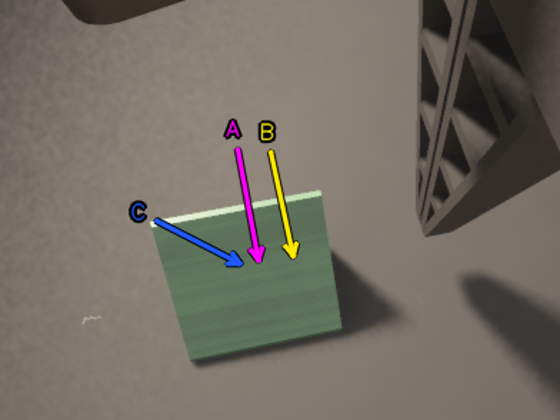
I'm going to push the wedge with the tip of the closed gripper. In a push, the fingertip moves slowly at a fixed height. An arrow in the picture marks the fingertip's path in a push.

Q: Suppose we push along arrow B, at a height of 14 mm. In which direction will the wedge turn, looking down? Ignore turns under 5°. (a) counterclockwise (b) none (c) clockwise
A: c
